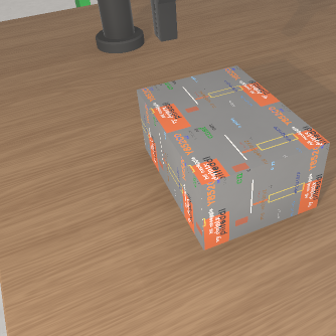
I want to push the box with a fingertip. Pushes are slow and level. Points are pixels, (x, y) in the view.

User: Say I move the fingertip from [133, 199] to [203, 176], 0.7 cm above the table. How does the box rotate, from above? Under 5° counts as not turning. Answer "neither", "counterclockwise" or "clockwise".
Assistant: neither
